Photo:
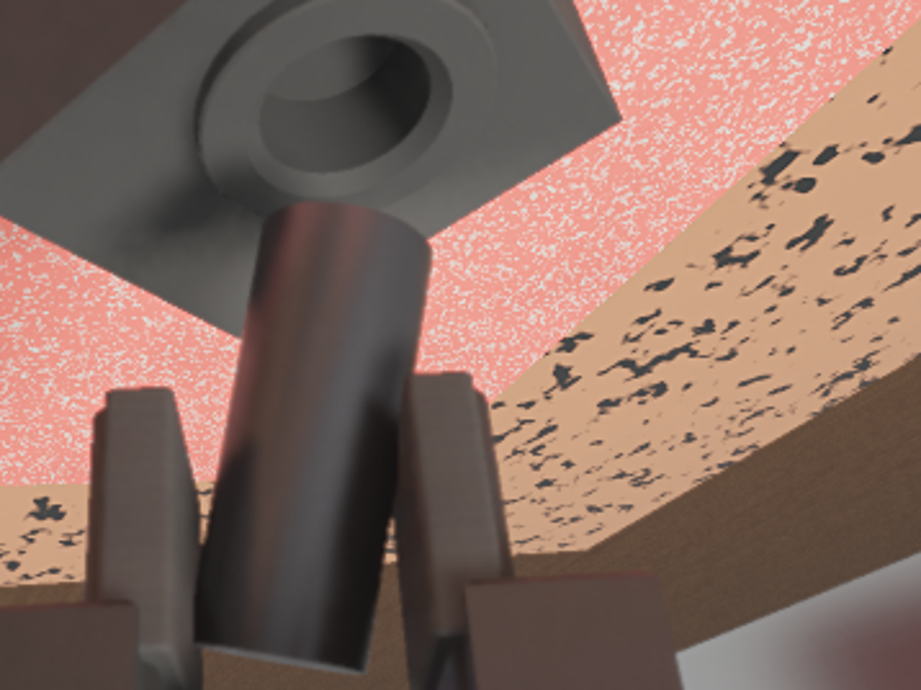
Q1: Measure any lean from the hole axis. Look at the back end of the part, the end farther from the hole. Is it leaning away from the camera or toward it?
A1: Away

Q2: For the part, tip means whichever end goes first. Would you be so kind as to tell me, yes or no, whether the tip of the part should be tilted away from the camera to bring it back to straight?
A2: Yes

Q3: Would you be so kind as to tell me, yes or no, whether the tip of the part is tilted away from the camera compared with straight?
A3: No

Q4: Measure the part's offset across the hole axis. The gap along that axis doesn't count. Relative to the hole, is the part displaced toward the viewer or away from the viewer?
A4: Away from the viewer

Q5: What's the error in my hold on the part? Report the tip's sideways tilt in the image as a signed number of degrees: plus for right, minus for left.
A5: 25°

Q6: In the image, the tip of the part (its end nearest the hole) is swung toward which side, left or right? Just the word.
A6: right

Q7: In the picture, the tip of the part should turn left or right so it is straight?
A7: left

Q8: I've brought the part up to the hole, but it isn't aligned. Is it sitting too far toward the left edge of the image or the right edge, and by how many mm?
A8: The left edge, 4.3 mm

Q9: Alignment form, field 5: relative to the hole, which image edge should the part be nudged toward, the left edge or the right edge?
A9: Right edge

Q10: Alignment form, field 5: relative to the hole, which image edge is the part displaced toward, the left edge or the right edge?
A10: Left edge
